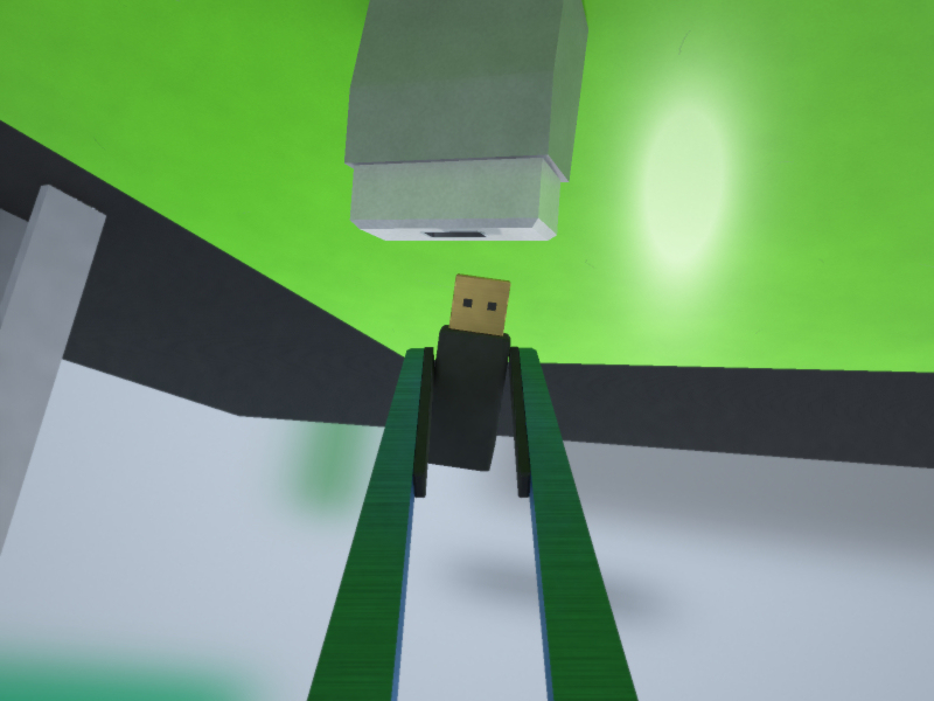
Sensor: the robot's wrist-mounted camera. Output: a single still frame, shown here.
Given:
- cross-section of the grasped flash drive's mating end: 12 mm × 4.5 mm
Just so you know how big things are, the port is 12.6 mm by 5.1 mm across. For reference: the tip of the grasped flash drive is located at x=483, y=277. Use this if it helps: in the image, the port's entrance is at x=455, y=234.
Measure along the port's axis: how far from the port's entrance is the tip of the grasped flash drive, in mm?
8.1 mm
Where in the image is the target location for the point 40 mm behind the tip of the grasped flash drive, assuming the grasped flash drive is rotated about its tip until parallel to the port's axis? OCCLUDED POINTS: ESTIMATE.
x=471, y=461
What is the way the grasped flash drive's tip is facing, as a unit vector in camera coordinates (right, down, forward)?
[0.14, -0.97, -0.18]
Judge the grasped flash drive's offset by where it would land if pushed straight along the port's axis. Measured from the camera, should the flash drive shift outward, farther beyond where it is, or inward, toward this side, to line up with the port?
Inward
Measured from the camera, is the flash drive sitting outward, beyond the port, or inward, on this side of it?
Outward
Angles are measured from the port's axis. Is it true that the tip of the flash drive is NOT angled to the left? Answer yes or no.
yes
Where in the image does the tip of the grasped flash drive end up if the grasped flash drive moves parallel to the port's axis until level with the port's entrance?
x=486, y=240
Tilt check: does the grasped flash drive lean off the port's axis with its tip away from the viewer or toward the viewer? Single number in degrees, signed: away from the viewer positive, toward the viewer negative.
-12
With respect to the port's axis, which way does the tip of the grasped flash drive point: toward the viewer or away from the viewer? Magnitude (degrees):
toward, 12°
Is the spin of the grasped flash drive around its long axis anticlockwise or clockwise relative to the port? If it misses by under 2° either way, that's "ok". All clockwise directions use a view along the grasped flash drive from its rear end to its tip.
clockwise
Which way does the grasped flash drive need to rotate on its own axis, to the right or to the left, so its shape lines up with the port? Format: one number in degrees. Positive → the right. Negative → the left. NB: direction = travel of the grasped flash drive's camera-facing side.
-19
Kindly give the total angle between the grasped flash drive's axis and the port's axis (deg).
13°
